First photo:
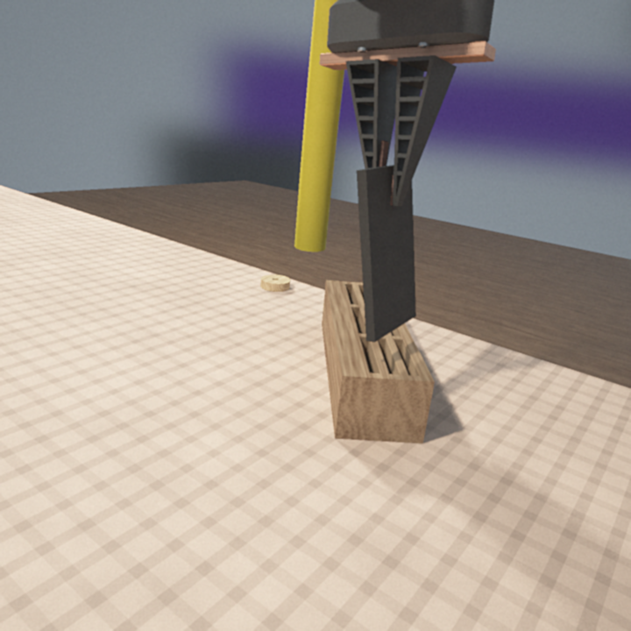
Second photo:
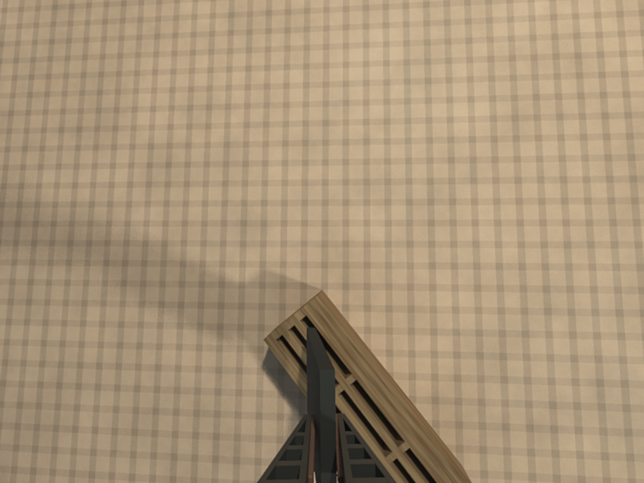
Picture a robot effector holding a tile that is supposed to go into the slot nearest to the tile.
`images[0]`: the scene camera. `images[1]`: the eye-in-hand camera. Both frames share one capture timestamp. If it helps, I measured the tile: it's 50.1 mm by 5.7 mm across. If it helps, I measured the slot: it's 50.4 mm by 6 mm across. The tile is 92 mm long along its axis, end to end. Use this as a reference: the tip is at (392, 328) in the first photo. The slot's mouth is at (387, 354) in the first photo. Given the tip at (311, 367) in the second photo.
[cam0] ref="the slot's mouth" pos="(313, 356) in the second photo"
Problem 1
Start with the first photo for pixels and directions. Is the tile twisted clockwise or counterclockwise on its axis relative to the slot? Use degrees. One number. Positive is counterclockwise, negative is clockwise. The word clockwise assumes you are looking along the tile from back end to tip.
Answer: -38
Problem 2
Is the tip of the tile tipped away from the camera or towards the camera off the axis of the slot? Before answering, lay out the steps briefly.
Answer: If it were straight, the tile would be seen about 69° from end-on
It's seen about 71° from end-on
Its back end leans 71 - 69 = 2° away from the camera, so its tip points towards the camera
So: Towards
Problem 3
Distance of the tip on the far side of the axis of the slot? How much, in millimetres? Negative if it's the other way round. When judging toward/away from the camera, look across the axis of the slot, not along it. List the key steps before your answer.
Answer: The first photo: tip at (392, 328), slot at (387, 354)
The second photo: tip at (311, 367), slot at (313, 356)
Let g be the gap along the axis, d the offset away from the first photo's camera, and s the offset to the right in the first photo
s ≈ 0.5 mm
In the first photo it looks 15.7 mm out along the axis: 0.91 g + 0.41 d = 15.7
In the second photo it looks 0.9 mm across the axis (right is positive): 0.71 d - 0.7 s = 0.9
Solving: g = 16.5 mm, d = 1.8 mm
So: 1.8
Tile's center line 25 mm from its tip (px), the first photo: (390, 286)
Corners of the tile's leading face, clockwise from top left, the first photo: (366, 341), (407, 315), (416, 316), (375, 342)
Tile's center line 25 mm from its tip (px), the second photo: (313, 380)
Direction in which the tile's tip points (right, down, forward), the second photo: [-0.10, 0.13, 0.99]
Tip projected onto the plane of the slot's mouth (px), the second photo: (313, 359)
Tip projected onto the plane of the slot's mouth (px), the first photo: (388, 353)
